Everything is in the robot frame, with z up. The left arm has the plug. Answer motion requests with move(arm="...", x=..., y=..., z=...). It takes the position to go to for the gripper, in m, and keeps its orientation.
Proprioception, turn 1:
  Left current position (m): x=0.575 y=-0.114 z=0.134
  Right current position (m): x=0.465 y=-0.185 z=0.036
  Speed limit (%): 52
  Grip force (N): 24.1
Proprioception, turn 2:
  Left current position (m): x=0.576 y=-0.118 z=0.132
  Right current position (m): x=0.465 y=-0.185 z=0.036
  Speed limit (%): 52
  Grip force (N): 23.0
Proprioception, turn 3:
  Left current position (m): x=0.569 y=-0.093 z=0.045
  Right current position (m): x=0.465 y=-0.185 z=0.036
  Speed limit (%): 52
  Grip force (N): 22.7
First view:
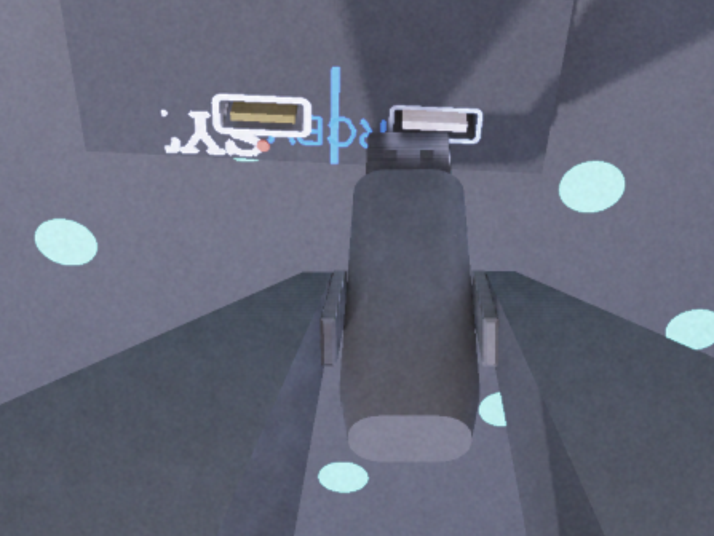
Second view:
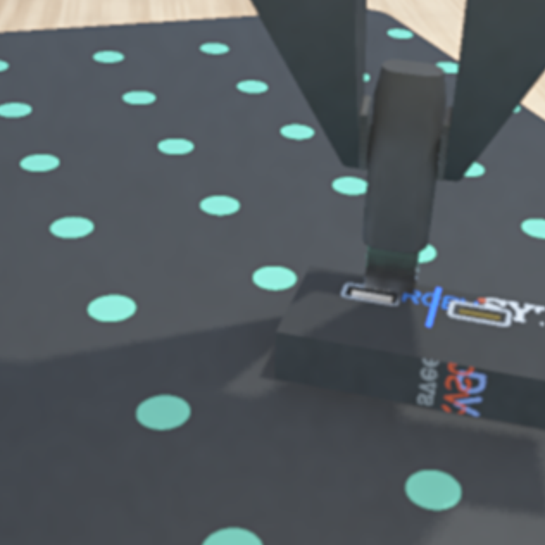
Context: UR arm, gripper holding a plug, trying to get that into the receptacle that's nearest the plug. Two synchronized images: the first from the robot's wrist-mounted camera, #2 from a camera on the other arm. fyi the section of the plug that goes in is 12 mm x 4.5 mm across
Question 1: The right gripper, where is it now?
x=0.465 y=-0.185 z=0.036
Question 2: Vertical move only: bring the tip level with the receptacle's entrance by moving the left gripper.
move(arm="left", x=0.569, y=-0.093, z=0.044)
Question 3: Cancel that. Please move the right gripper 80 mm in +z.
move(arm="right", x=0.465, y=-0.185, z=0.116)
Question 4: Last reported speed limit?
52%
